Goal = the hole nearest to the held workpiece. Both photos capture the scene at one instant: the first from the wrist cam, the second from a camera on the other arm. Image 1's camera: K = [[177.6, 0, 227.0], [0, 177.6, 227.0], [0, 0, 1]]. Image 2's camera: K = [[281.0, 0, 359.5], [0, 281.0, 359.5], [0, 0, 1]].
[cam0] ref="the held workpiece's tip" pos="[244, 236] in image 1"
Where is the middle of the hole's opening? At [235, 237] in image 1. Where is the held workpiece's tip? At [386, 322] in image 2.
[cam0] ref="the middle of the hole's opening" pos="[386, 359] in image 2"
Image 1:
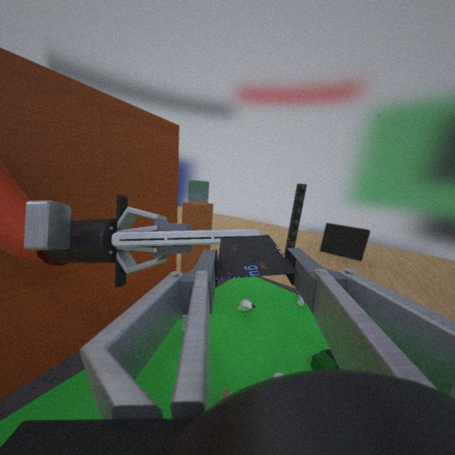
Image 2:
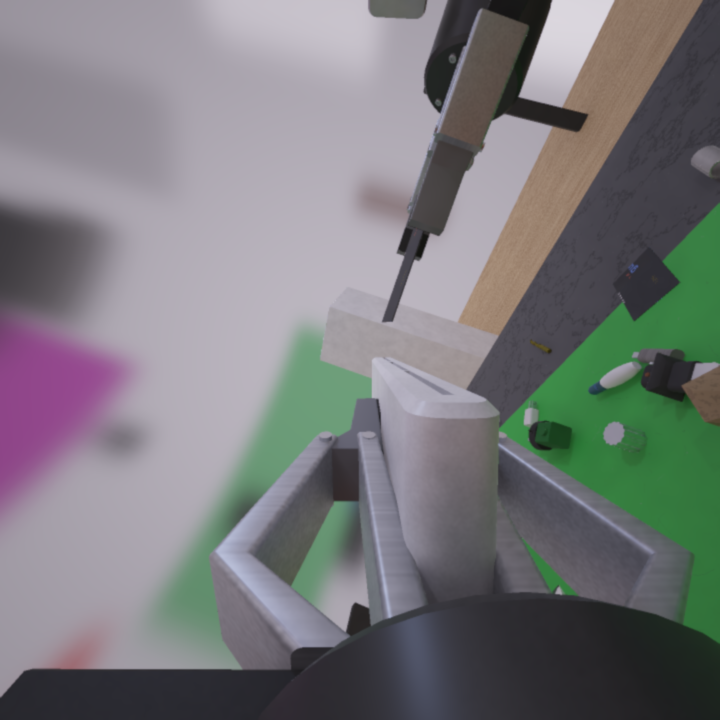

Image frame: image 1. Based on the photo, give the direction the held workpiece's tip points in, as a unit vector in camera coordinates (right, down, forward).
[0.00, -0.25, 0.97]

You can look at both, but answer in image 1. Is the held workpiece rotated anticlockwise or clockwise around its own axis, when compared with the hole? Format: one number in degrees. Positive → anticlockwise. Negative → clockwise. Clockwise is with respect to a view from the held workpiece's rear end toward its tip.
4

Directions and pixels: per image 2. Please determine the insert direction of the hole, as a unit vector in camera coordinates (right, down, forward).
[0.00, 1.00, 0.05]

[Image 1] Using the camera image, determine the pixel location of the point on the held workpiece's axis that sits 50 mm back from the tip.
[249, 254]

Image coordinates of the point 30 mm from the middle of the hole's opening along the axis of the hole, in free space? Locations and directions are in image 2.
[386, 317]

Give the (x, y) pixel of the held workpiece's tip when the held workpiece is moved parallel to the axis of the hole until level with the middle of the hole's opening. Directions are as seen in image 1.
[241, 237]

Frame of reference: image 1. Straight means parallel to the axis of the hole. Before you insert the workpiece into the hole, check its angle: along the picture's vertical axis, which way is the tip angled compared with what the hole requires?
Up

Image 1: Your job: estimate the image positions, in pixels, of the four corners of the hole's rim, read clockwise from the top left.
[213, 236], [257, 235], [257, 237], [213, 238]

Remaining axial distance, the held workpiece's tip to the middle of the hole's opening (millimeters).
27.6 mm

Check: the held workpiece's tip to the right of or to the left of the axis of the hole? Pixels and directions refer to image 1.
right

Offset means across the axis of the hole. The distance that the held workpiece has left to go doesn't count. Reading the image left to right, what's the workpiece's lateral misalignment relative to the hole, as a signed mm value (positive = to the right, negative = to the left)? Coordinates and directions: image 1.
+7.6 mm

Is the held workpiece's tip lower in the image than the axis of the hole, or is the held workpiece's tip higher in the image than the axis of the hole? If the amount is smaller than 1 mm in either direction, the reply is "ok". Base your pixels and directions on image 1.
ok

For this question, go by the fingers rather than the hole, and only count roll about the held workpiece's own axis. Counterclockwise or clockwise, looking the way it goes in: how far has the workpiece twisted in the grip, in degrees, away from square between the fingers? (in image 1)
counterclockwise, 4 degrees

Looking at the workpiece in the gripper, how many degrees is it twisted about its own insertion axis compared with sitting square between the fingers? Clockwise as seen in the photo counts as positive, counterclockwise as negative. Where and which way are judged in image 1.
-4°

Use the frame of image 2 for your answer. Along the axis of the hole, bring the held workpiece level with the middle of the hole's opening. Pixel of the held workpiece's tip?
[386, 358]

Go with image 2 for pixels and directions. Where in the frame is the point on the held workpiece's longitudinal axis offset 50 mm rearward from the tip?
[408, 256]

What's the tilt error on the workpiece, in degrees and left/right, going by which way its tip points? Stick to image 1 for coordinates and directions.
2° right

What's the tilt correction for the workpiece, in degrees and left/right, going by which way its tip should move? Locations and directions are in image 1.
2° left

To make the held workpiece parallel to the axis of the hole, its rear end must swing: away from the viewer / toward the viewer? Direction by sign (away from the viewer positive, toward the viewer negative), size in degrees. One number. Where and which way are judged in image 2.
1

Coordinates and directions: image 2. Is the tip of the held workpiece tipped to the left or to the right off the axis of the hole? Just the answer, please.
left
